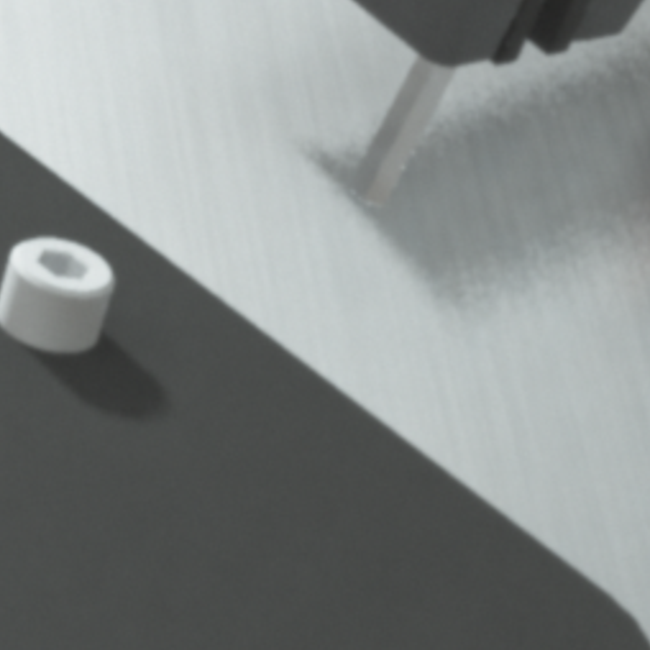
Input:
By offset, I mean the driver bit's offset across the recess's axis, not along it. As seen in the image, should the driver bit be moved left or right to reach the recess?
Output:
Left
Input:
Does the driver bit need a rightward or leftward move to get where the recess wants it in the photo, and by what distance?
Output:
Leftward, 19.9 mm
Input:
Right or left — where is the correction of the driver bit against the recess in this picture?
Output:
Left
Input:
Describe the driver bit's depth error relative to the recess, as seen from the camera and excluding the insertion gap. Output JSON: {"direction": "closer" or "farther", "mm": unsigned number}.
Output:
{"direction": "farther", "mm": 12.2}
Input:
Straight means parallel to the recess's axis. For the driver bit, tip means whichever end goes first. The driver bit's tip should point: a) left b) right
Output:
b
